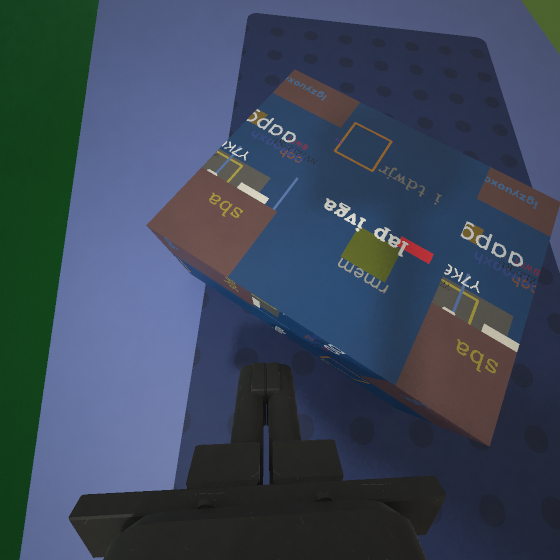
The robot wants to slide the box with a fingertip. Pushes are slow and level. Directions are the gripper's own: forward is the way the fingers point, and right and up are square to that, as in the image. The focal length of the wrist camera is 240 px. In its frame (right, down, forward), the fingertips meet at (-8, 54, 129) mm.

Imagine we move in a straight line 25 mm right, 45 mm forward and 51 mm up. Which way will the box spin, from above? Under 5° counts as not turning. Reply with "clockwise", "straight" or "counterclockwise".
clockwise

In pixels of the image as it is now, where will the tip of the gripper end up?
(304, 262)

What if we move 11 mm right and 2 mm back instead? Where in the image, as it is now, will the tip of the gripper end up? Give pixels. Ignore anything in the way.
(287, 381)

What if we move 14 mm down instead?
(266, 399)
